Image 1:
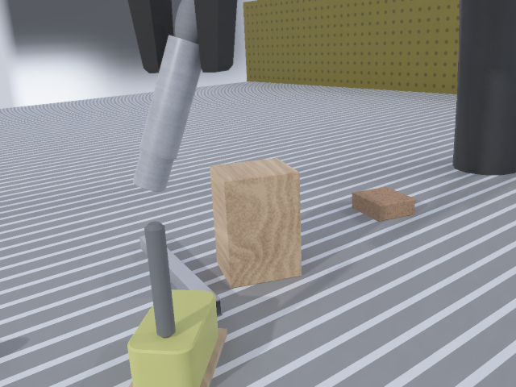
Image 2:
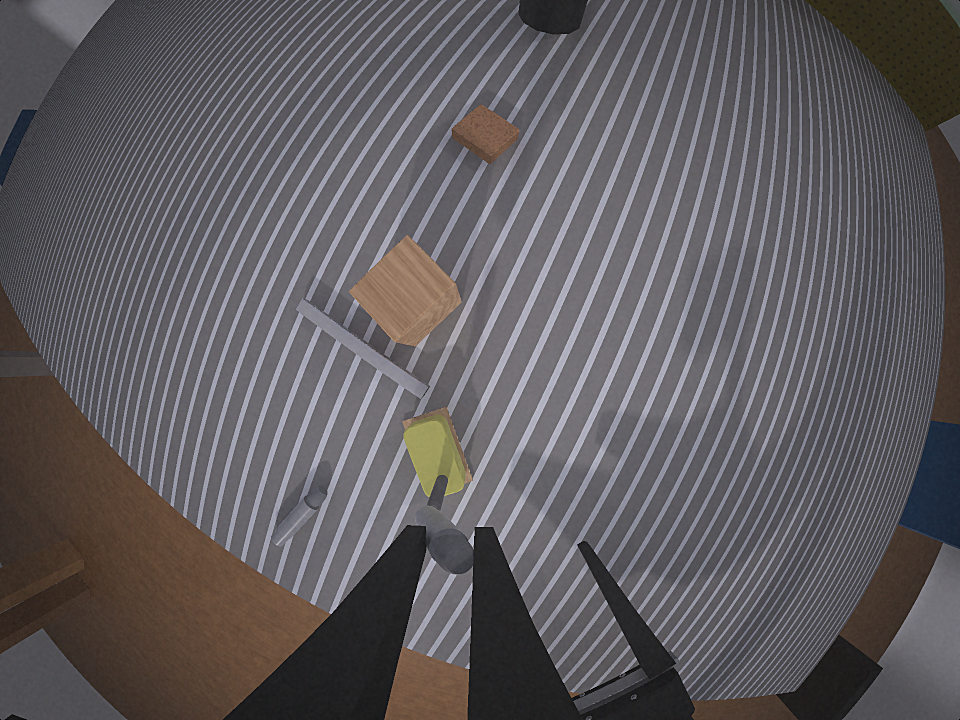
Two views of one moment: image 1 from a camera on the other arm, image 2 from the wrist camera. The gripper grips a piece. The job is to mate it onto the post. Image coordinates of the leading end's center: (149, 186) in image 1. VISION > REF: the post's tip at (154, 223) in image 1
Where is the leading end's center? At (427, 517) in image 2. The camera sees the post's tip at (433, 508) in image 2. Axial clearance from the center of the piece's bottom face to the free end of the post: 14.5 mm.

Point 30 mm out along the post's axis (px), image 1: (145, 146)
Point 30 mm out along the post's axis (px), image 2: (425, 533)
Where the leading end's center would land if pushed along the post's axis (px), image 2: (431, 506)
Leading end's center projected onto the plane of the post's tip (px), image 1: (153, 222)
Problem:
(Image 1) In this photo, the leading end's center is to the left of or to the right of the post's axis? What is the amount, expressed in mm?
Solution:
0.2 mm left
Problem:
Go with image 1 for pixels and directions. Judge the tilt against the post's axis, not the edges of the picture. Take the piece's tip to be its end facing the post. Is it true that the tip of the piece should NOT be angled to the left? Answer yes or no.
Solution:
yes
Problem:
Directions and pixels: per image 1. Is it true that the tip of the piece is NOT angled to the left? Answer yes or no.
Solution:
no
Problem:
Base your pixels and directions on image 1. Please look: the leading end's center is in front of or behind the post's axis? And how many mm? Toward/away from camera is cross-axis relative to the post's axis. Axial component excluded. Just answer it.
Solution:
1.3 mm behind
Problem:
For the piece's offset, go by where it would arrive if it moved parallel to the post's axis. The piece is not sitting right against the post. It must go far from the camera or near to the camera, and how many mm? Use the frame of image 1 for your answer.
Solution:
Near to the camera, by 1.3 mm.
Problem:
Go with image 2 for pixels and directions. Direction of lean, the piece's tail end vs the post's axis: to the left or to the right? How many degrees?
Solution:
11 degrees right
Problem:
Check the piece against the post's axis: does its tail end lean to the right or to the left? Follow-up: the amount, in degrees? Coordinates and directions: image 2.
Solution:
11 degrees right
